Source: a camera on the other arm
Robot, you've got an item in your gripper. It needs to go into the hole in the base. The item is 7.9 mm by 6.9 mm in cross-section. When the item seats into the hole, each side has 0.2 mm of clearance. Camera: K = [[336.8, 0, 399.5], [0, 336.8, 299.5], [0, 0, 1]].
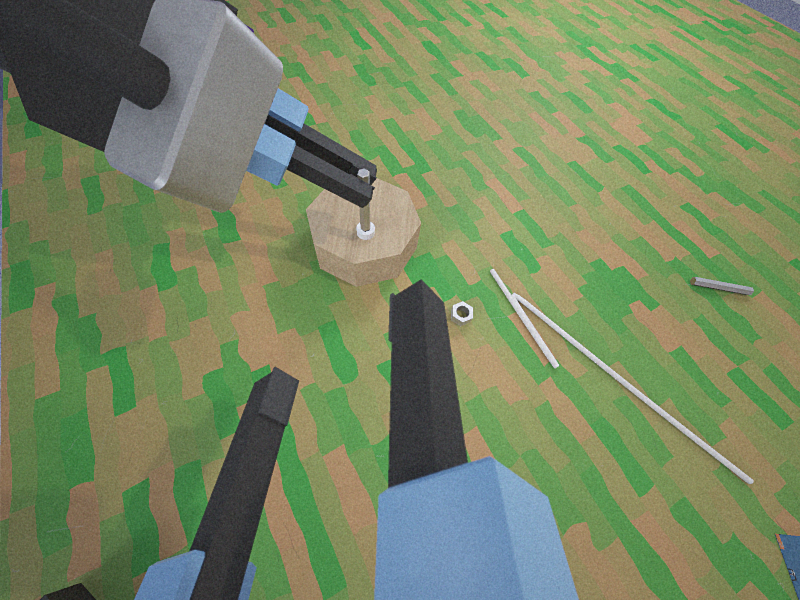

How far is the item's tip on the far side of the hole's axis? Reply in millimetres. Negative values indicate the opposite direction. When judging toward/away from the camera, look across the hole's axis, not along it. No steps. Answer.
-7.2

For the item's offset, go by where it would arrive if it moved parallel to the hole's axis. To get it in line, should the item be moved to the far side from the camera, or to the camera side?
To the far side from the camera, 7.2 mm.

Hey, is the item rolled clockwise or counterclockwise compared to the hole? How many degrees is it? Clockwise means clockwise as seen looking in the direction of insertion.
Unclear from this view: somewhere between 17.0° clockwise and 13.0° counterclockwise. I'd look again from closer, or from another side.
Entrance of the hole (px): (365, 227)
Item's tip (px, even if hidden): (365, 227)
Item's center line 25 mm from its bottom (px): (364, 203)
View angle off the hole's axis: 40.2°
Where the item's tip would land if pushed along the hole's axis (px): (365, 235)
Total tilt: 0.0°
